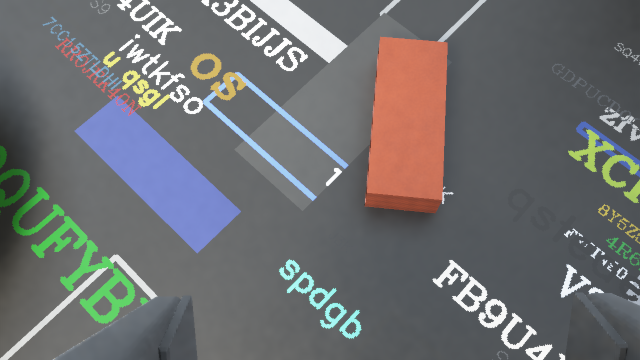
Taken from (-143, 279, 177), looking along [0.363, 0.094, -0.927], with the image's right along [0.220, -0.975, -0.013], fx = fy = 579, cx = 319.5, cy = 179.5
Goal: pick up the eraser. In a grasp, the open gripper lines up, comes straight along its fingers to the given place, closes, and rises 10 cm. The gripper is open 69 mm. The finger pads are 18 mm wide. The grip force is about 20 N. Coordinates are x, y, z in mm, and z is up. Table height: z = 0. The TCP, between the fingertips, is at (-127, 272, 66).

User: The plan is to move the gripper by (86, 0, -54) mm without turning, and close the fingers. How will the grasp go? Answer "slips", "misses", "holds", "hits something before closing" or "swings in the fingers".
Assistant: holds

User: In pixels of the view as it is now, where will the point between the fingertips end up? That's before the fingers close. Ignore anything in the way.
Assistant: (414, 93)
